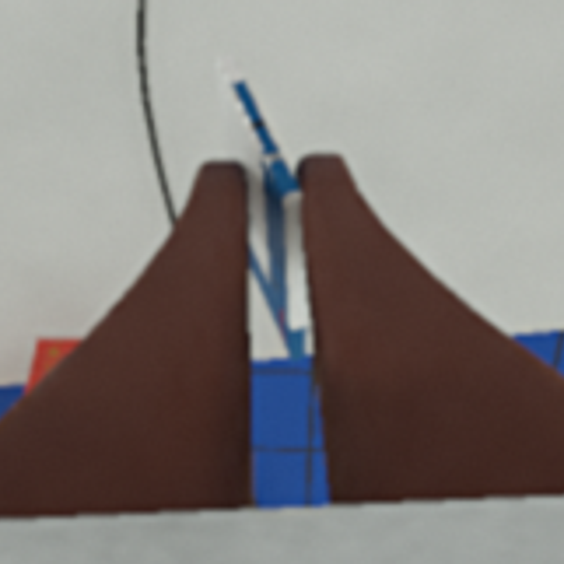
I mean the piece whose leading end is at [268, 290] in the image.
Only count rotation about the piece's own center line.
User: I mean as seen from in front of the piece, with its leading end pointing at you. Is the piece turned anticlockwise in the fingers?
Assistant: No
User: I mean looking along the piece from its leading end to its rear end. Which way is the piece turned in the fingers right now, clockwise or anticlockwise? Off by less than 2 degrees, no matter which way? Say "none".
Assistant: Clockwise
